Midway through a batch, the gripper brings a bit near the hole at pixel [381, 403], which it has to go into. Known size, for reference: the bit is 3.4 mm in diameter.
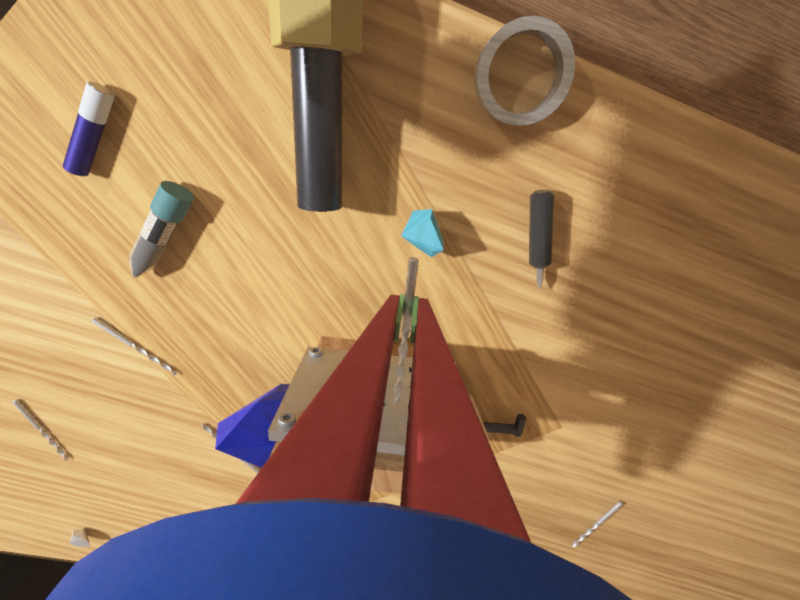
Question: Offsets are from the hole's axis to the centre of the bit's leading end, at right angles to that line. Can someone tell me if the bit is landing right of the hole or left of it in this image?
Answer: It's landing right of it.
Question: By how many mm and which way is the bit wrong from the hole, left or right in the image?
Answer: 5.9 mm right
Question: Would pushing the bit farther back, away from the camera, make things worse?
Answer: No
